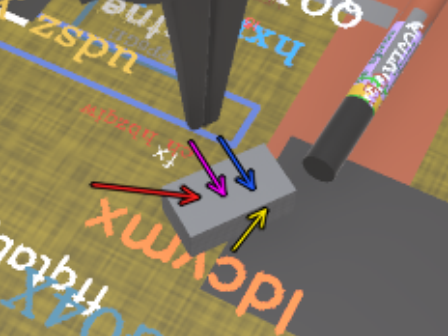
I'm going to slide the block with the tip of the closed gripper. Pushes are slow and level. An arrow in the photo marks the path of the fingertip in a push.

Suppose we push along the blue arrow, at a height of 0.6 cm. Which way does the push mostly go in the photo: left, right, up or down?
down

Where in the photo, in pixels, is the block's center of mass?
(228, 199)

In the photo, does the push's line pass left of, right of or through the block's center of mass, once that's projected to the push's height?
Right of it

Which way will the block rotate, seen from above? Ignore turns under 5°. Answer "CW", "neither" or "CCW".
CW
